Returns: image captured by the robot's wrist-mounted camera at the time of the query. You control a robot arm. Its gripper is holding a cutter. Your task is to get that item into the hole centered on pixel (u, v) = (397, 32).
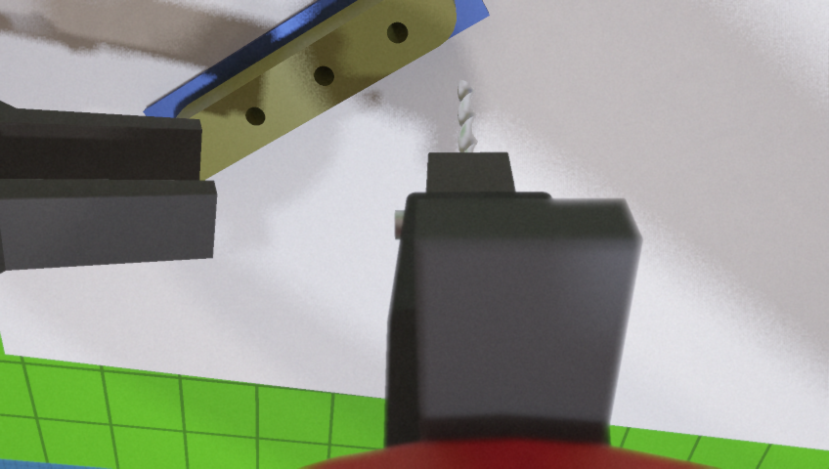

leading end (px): [466, 86]
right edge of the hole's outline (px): [408, 32]
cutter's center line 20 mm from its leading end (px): [467, 123]
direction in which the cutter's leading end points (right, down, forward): [0.04, -0.65, 0.76]
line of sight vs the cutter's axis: 29°
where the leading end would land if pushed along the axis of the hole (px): [463, 64]

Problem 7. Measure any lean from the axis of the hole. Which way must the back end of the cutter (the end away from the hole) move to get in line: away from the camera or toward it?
Toward it

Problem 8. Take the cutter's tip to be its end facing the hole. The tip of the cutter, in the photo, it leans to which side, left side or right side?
right

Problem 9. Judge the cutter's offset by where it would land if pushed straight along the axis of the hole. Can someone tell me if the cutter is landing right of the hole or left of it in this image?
It's landing right of it.

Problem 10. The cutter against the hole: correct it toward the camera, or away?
toward the camera

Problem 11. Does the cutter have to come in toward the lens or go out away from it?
in
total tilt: 9°
